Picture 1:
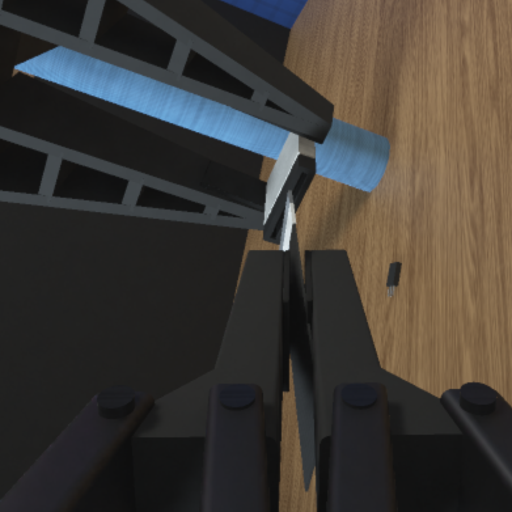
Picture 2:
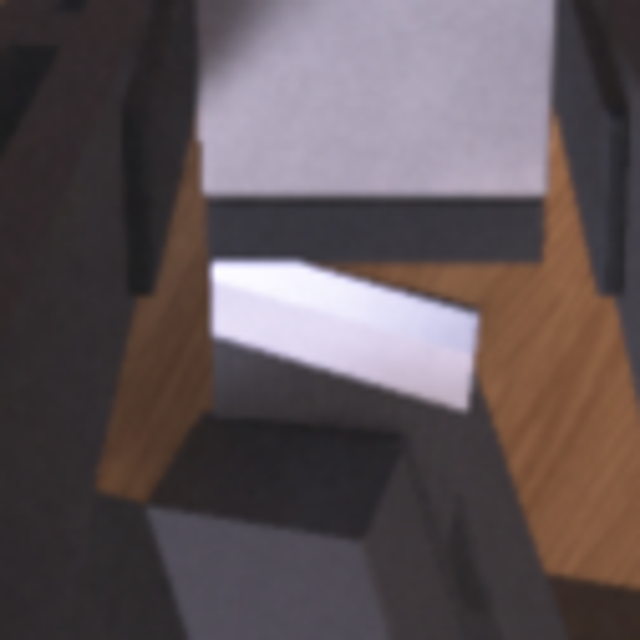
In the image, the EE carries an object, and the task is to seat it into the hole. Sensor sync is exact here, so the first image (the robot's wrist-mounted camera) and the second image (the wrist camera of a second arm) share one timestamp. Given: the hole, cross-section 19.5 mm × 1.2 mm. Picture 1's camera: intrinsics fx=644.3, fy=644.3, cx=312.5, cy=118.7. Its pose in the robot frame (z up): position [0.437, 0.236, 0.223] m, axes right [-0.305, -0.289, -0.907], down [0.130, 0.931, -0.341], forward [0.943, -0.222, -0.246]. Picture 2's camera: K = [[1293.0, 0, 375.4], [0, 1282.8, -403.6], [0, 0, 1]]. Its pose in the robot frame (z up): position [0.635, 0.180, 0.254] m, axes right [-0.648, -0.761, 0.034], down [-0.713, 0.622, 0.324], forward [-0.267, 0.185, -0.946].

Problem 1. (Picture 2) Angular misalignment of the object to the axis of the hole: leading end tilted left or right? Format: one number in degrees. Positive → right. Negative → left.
2.8

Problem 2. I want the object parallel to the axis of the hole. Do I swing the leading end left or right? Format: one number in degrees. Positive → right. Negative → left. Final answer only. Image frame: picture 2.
-2.8

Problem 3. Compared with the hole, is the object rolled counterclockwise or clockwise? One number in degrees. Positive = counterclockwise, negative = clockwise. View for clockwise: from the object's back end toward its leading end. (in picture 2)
15.4

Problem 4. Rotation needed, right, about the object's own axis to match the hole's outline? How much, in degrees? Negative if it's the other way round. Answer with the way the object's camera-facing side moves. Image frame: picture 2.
15.4

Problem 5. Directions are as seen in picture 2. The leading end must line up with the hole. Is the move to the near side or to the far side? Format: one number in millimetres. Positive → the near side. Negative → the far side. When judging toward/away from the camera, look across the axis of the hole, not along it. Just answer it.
0.1

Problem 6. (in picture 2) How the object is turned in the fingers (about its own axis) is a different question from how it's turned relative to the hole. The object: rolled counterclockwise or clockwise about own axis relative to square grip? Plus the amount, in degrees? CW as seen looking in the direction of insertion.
6.8 degrees clockwise

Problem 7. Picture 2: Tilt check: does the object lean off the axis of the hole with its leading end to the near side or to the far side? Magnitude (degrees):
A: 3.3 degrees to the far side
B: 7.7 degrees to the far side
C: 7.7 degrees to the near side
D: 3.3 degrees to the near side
C

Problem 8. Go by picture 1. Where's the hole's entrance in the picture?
(288, 206)

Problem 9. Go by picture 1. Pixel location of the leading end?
(285, 222)

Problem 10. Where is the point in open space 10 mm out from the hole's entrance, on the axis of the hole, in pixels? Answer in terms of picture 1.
(288, 235)

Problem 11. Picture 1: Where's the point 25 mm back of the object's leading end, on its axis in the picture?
(296, 313)

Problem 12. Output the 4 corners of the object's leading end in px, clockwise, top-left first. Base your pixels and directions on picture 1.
(288, 190), (291, 190), (282, 252), (278, 252)

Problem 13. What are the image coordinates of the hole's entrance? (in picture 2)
(375, 238)

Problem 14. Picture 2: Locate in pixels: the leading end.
(343, 272)

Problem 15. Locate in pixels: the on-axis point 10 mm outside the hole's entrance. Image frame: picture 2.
(375, 351)

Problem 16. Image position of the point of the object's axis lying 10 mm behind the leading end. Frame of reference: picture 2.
(337, 366)

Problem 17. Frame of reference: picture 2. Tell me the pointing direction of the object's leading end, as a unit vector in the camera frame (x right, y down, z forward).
[0.05, -0.91, -0.42]

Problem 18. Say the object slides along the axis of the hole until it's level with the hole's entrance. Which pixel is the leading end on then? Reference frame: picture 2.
(343, 238)

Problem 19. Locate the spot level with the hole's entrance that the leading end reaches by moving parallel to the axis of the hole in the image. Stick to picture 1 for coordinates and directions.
(285, 214)

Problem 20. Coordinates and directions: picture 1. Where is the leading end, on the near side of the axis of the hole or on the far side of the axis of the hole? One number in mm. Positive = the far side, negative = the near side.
2.1

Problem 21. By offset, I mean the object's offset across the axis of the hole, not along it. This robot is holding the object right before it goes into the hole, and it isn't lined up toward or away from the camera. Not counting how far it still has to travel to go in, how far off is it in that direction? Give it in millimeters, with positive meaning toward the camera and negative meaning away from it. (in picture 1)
-2.1 mm
